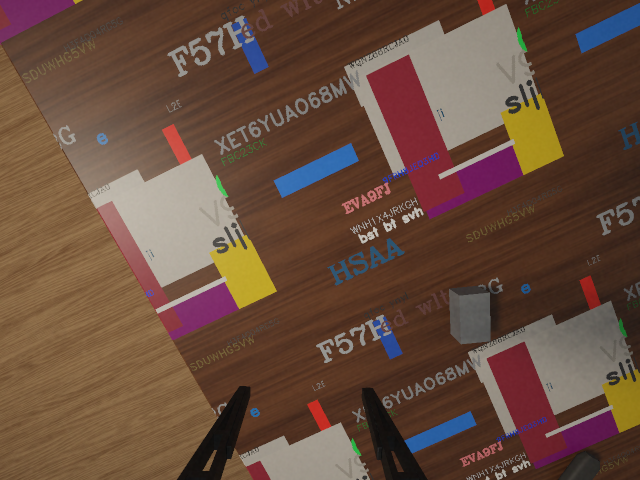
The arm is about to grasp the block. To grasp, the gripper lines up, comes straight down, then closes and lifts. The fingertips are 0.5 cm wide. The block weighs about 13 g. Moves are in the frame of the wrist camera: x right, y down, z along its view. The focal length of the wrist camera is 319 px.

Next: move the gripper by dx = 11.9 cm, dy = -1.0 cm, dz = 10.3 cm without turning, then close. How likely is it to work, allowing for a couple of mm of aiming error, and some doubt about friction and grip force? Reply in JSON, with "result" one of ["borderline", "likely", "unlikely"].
{"result": "likely"}

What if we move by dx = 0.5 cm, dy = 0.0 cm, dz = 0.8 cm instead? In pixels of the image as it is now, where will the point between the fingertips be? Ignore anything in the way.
(317, 384)

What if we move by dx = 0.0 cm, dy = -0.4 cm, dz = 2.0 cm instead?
(308, 364)

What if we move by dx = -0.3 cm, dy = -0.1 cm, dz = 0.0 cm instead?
(299, 390)

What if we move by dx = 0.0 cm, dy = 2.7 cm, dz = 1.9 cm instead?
(307, 427)

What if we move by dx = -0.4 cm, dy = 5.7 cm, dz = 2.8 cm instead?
(301, 474)

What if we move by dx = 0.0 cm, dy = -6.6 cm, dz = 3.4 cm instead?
(309, 242)

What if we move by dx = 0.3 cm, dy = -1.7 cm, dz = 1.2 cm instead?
(313, 344)

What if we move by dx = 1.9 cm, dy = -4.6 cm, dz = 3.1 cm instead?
(344, 278)
